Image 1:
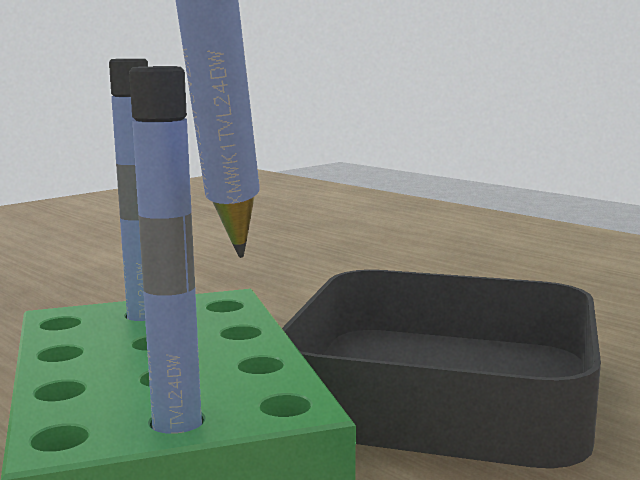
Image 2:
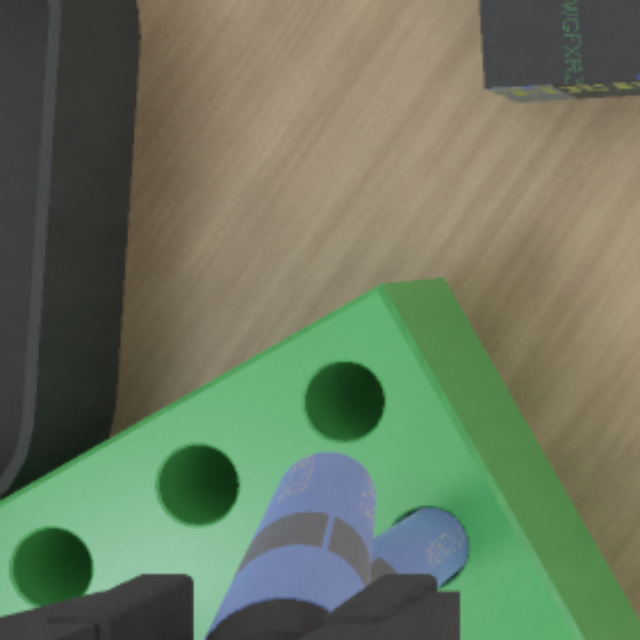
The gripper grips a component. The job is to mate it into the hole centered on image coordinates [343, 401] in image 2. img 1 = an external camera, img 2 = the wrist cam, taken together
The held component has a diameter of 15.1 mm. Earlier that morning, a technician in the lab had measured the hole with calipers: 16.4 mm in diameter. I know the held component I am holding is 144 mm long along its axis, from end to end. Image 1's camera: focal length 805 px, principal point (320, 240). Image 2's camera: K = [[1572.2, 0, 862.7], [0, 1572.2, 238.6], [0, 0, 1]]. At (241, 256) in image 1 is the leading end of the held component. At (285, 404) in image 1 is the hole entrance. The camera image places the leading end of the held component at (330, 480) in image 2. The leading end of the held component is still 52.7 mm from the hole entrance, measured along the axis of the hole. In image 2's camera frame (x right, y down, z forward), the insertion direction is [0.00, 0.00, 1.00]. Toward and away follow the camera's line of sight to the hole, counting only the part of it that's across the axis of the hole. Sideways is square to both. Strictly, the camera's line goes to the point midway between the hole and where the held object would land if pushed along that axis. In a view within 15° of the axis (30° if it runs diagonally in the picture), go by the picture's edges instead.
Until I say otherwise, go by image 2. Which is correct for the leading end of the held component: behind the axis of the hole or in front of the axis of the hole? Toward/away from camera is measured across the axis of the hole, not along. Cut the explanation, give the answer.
In front
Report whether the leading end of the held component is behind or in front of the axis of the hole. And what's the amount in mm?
In front, 11.4 mm
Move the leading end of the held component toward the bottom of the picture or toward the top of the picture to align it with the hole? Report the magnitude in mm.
Up, 12.9 mm
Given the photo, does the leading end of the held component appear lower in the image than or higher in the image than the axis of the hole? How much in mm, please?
Lower, 12.9 mm
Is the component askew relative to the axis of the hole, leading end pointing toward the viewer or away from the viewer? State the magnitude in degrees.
Away, 16 degrees
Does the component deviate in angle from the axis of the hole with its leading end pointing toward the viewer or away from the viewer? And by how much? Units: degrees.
Away, 16 degrees
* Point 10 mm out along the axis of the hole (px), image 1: (284, 375)
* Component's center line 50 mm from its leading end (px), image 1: (219, 90)
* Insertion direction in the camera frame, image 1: [0.01, 0.97, 0.24]
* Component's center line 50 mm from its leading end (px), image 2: (317, 530)
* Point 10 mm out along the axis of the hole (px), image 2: (327, 407)
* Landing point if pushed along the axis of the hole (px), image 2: (418, 441)
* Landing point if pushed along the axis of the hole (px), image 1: (246, 423)
